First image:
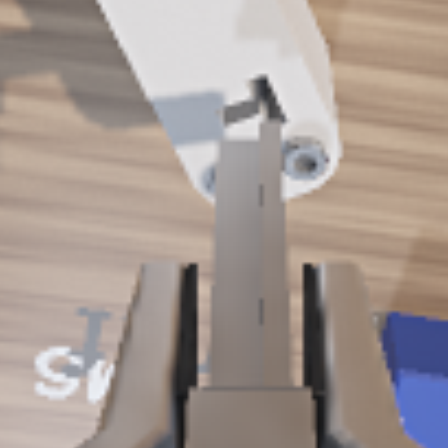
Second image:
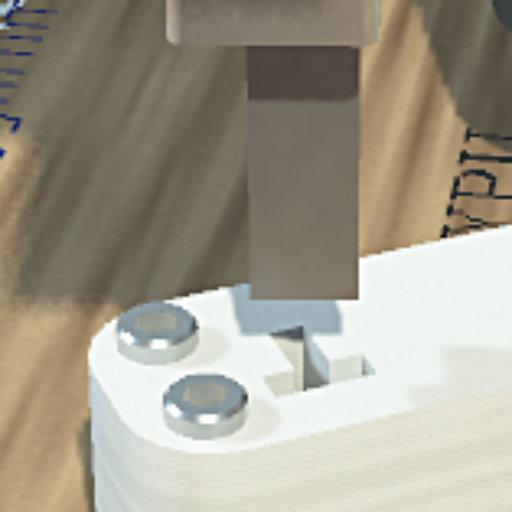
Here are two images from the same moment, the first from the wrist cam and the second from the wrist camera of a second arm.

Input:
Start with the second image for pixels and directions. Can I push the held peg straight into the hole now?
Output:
Not yet. Twist the held peg 22 degrees counterclockwise, as seen from its back end. Then push it straight in.
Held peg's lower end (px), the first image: x=248, y=147
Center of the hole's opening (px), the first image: x=248, y=108
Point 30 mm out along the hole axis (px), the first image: x=249, y=293
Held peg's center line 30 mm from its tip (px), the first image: x=249, y=355
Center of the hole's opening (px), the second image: x=306, y=357
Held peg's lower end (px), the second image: x=304, y=271
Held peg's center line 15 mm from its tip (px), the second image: x=303, y=83
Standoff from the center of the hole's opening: 7.3 mm
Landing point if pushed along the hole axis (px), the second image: x=304, y=357
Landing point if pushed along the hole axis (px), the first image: x=248, y=109
